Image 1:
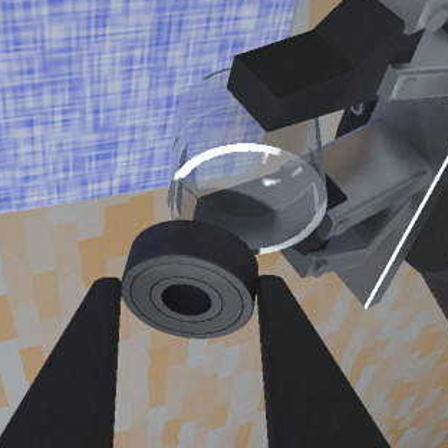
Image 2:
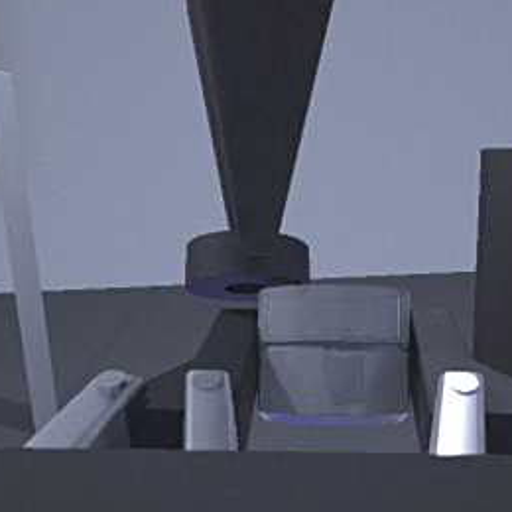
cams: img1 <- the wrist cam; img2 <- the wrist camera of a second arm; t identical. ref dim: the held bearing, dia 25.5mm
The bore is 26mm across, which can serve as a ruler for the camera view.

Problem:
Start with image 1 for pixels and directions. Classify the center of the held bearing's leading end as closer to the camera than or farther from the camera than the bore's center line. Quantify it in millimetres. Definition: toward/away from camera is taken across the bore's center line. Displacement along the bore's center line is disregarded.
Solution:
16.2 mm farther

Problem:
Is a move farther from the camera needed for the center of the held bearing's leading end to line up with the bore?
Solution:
No

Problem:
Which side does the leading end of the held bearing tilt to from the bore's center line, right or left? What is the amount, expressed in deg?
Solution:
6.3° right

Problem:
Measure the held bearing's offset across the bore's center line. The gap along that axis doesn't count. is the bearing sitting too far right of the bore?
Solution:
no

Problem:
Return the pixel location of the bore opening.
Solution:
x=246, y=203

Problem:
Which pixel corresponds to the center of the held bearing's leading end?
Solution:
x=193, y=264

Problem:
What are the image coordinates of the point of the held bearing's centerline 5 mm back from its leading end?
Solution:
x=189, y=284

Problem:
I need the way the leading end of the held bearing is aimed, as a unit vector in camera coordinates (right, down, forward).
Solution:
[0.15, -0.68, 0.72]

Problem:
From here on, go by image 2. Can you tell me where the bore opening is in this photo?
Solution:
x=333, y=293

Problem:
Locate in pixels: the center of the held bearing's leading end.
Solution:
x=247, y=288

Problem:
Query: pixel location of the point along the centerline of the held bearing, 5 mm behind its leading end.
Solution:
x=248, y=265

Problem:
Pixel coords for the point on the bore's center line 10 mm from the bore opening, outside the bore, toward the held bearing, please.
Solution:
x=333, y=242

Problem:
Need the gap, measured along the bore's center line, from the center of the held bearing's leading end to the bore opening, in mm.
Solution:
1.5

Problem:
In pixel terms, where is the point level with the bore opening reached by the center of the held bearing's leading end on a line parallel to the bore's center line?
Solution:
x=247, y=296

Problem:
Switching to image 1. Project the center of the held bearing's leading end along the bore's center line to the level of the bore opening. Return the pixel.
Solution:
x=194, y=258

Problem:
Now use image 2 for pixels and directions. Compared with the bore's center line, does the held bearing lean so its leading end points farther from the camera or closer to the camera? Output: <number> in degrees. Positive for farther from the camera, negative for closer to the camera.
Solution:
-6.2
